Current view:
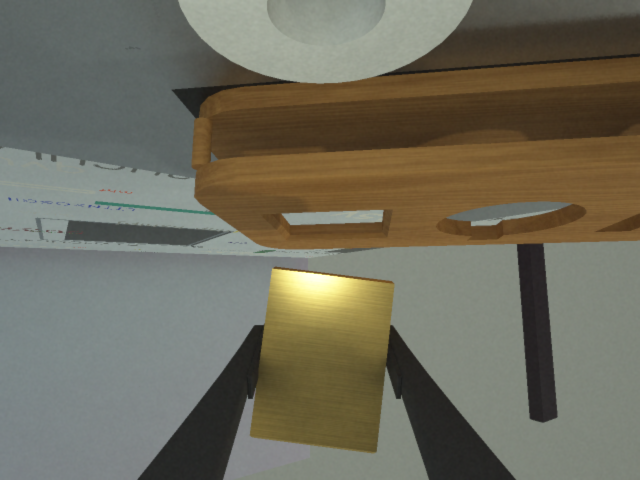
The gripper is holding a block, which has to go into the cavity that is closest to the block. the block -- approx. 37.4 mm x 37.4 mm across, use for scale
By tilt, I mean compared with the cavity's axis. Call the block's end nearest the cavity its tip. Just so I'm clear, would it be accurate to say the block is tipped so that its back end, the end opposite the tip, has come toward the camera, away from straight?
No
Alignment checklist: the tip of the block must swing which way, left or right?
left
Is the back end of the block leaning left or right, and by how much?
Left, 7.5°
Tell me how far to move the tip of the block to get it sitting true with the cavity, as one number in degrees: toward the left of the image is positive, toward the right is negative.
7.5°
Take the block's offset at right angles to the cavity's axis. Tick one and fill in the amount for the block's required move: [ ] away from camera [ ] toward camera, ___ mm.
Away from camera, 6.6 mm
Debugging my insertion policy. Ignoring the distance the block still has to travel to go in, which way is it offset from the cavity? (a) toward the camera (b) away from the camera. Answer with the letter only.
a
